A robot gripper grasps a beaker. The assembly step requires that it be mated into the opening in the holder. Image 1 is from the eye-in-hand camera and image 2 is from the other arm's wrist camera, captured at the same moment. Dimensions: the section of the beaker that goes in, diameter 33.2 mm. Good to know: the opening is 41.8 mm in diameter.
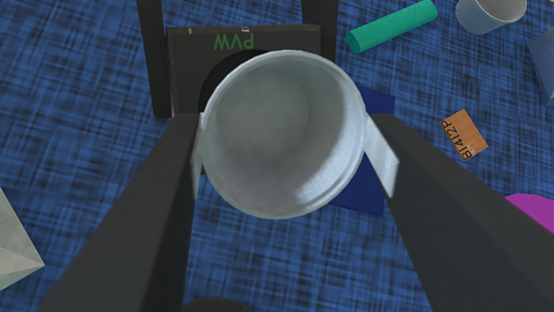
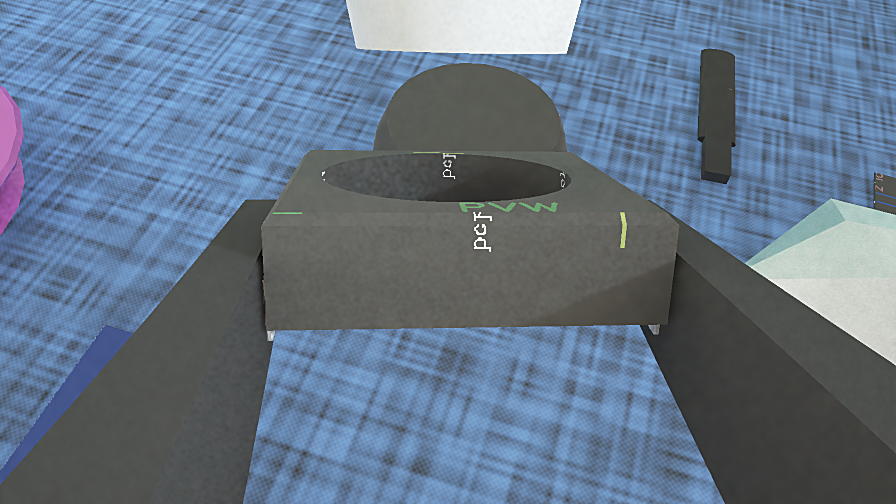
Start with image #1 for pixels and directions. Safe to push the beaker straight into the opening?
Yes. It's lined up and straight, so slide it straight in.
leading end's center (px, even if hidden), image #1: [262, 115]
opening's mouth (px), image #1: [254, 106]
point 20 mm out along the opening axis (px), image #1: [268, 119]
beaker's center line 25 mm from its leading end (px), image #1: [284, 136]
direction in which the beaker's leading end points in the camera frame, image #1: [-0.27, -0.32, 0.91]
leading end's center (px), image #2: [461, 50]
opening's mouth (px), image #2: [446, 173]
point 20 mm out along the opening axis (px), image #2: [449, 51]
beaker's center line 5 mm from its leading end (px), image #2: [462, 17]
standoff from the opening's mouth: 20.2 mm
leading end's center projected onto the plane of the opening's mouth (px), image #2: [458, 175]
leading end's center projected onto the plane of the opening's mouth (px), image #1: [249, 102]
